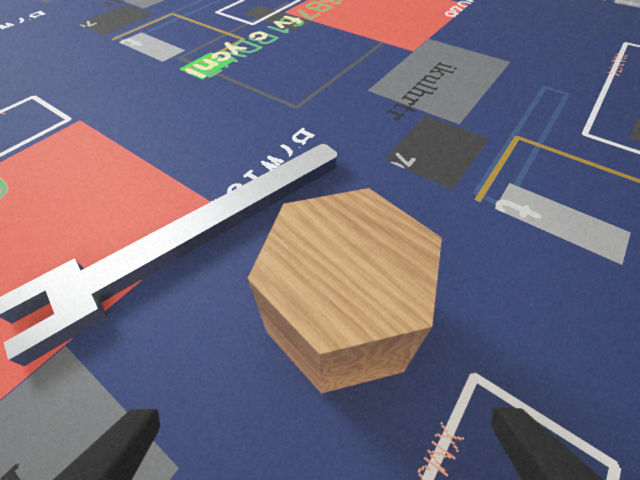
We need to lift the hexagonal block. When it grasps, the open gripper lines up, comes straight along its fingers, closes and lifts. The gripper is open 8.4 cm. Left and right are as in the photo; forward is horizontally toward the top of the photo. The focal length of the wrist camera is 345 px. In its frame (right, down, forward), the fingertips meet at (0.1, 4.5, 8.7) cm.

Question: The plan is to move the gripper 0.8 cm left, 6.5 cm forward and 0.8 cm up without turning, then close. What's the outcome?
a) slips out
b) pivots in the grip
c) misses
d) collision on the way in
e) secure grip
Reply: c

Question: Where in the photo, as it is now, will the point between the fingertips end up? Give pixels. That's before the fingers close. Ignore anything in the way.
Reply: (299, 204)

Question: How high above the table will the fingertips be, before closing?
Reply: 5.0 cm

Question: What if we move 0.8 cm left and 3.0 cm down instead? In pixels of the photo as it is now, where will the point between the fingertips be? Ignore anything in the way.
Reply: (299, 434)

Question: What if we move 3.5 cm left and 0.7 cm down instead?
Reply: (194, 422)

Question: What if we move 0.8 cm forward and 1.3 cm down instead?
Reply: (324, 396)
